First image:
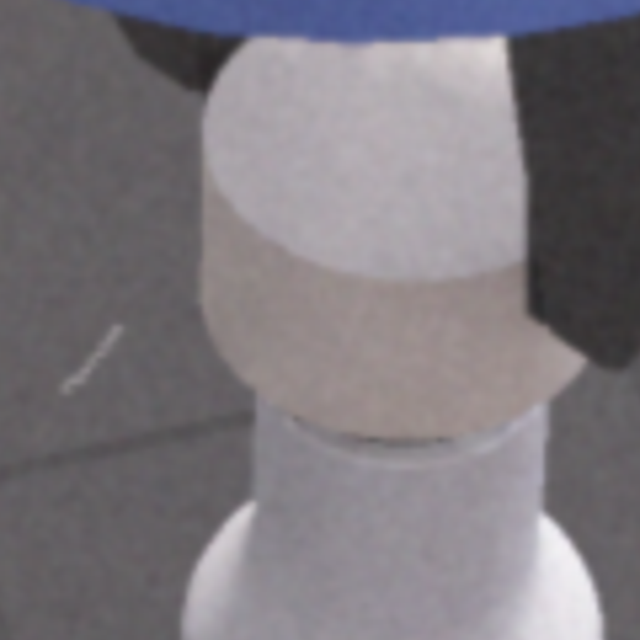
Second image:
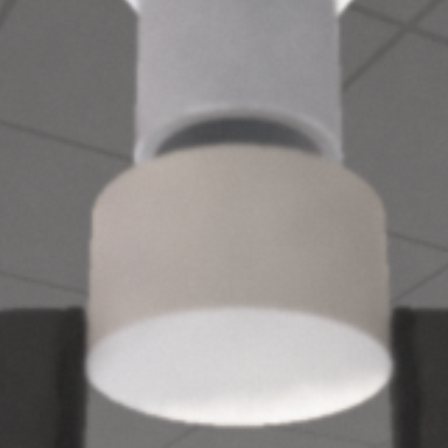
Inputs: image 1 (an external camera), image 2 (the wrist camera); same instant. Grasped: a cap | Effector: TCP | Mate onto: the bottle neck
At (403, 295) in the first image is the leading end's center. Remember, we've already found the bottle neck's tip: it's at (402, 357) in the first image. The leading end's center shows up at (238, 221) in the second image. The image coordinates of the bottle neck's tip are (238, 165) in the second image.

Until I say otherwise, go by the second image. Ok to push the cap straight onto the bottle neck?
Yes. It's lined up and straight, so guide it straight on.

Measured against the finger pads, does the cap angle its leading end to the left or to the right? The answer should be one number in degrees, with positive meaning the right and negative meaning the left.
0

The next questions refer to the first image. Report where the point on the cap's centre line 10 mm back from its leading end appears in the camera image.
(408, 178)

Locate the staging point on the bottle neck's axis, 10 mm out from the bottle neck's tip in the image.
(407, 242)

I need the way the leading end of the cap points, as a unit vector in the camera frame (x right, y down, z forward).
[-0.02, 0.73, 0.68]

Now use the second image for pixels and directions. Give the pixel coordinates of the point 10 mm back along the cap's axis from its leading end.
(238, 329)

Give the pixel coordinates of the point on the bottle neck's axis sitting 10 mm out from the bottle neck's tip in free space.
(238, 269)

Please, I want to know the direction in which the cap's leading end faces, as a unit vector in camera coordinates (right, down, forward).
[0.00, -0.94, 0.35]

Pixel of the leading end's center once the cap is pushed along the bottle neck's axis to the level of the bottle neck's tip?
(238, 164)

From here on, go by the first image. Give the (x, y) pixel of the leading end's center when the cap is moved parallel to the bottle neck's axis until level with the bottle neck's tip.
(400, 359)
